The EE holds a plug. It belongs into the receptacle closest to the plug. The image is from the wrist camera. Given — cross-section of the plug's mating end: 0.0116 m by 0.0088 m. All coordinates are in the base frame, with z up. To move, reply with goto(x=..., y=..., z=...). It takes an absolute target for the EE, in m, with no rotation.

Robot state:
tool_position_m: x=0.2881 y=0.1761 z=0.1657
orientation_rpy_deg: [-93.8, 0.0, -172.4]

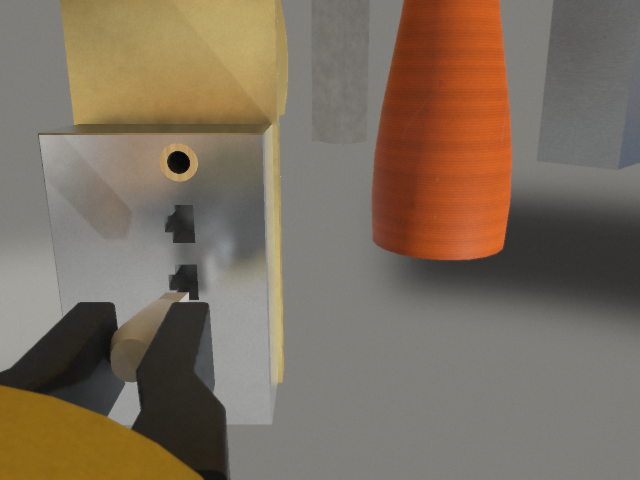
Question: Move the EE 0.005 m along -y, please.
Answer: goto(x=0.2881, y=0.1711, z=0.1657)
